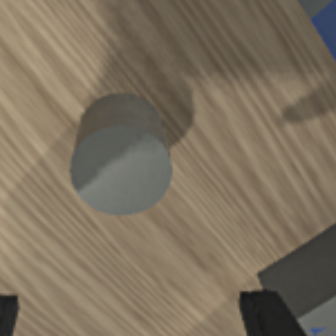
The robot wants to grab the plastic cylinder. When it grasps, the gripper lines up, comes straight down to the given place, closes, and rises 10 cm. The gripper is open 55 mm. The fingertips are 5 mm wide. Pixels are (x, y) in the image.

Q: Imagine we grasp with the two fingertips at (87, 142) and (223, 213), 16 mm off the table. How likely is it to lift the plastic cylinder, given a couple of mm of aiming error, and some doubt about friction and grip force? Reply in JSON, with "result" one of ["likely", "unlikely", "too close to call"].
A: {"result": "unlikely"}
